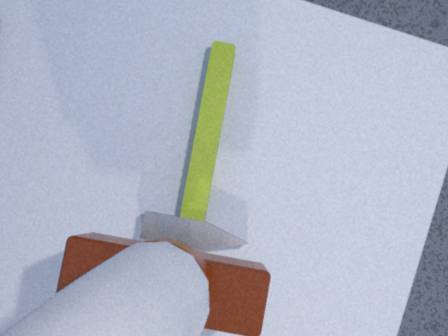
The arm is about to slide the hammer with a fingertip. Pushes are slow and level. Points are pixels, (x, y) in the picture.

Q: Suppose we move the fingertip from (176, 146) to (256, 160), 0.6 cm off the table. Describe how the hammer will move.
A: It slides, and turns clockwise by about 45° (seen from above).
